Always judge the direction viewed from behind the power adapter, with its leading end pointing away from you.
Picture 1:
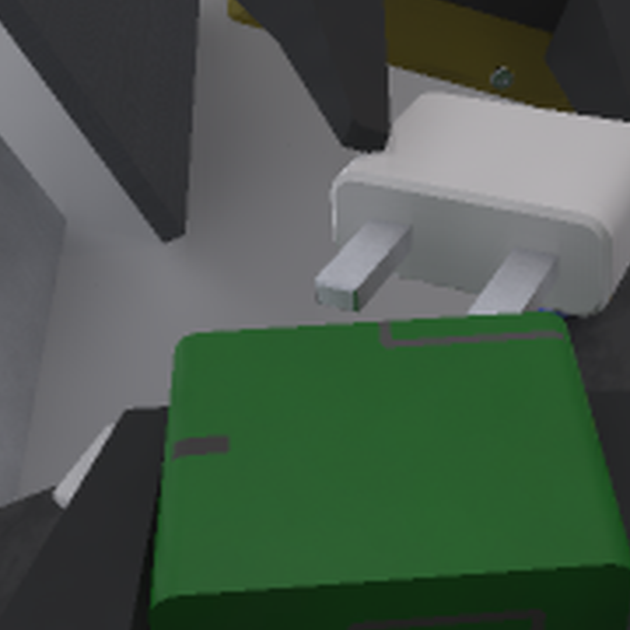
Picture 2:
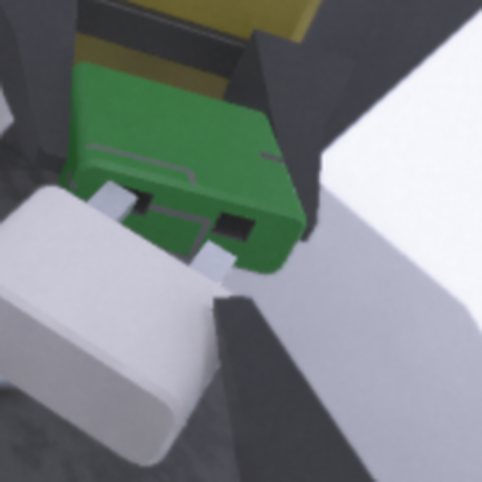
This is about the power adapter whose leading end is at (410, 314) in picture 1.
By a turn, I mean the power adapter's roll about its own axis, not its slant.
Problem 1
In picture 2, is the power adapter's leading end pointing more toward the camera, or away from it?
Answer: away
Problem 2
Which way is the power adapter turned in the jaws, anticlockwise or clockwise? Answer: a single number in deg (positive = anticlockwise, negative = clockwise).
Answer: -23
